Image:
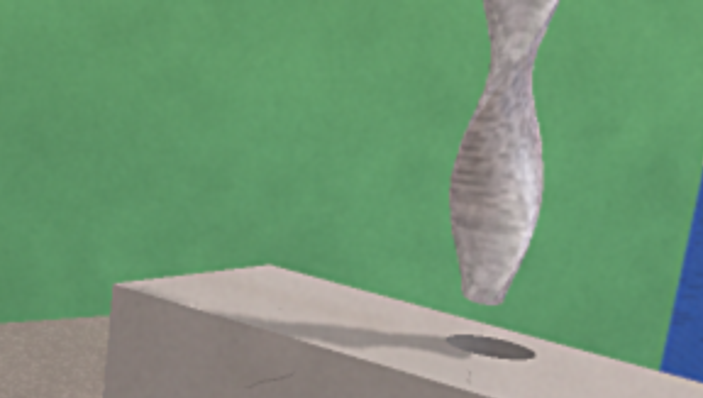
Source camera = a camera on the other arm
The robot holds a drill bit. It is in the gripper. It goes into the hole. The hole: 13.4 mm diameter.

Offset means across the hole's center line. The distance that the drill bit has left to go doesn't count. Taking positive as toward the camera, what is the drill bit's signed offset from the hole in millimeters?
+4 mm
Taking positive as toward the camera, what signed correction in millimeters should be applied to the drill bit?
-4 mm
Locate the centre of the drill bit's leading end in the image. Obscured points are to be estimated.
(482, 296)
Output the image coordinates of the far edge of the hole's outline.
(492, 337)
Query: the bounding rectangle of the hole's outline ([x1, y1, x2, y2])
[445, 334, 536, 359]
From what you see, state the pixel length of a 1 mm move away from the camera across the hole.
1.5
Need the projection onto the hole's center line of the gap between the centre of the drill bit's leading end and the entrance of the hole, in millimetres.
8 mm
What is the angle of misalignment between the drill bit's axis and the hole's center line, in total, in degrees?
4.1°
